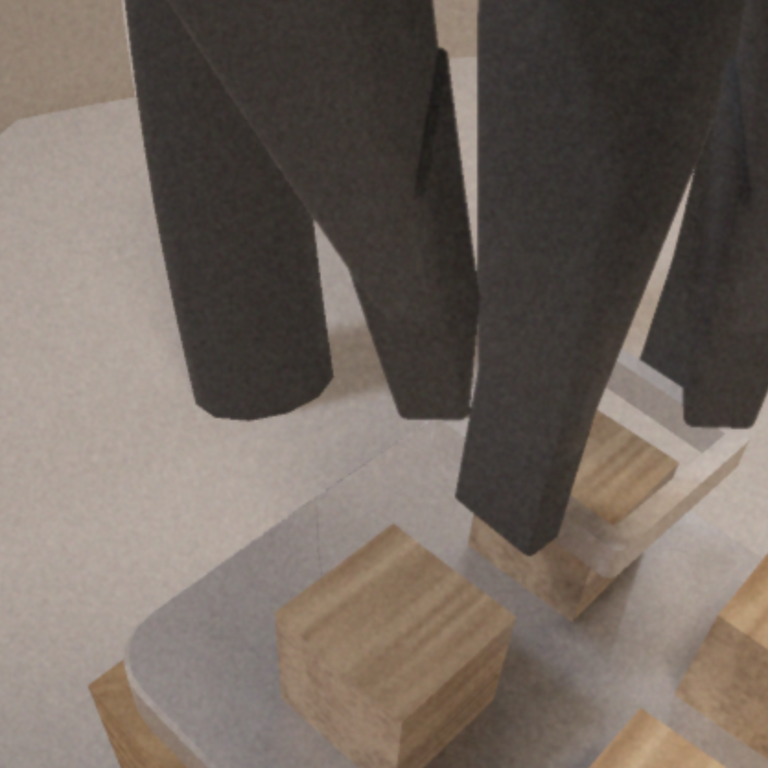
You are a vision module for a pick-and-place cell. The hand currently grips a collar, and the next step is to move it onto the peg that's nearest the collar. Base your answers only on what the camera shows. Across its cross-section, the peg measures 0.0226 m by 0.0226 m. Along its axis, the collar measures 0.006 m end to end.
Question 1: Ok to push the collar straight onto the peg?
Not yet. Twist the collar 3° counterclockwise, as seen from its back end. Then guide it straight on.
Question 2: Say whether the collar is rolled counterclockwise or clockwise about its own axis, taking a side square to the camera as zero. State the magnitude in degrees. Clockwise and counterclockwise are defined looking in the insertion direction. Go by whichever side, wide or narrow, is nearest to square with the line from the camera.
28° clockwise
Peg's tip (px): (585,458)
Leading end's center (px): (589,452)
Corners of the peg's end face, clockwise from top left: (485,454), (570,391), (679,462), (602,535)
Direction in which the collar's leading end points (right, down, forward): [-0.19, 0.70, 0.68]
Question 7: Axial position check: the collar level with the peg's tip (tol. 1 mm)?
Yes
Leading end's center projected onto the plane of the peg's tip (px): (588,455)
